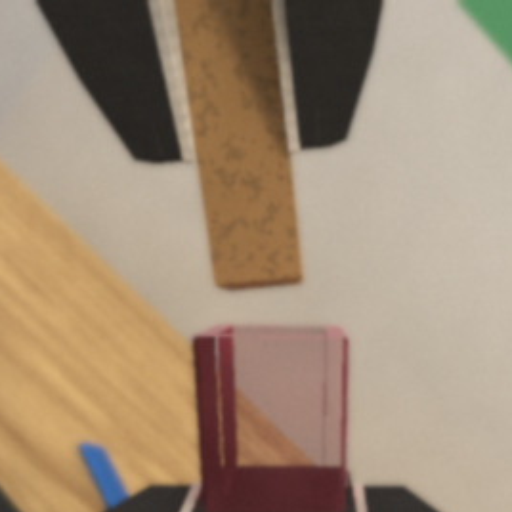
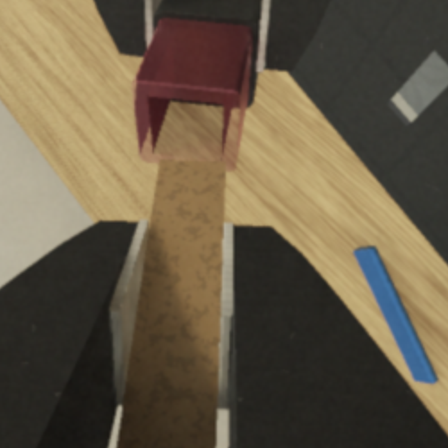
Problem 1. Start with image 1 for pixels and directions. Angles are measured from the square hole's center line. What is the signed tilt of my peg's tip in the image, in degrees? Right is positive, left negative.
6°

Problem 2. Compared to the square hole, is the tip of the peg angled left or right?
Right.

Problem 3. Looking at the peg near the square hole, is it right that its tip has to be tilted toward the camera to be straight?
No

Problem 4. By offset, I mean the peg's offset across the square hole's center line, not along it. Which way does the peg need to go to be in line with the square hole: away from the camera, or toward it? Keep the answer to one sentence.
It needs to go toward the camera.

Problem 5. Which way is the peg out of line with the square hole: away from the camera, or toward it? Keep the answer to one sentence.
It is out of line away from the camera.

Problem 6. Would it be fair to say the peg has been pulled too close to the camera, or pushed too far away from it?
pushed

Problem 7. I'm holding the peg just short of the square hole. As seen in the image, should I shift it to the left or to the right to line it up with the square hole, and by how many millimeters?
To the right, 1.7 mm

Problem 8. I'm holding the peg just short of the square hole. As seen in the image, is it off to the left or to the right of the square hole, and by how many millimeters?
To the left, 1.7 mm

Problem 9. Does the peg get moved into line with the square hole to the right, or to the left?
right
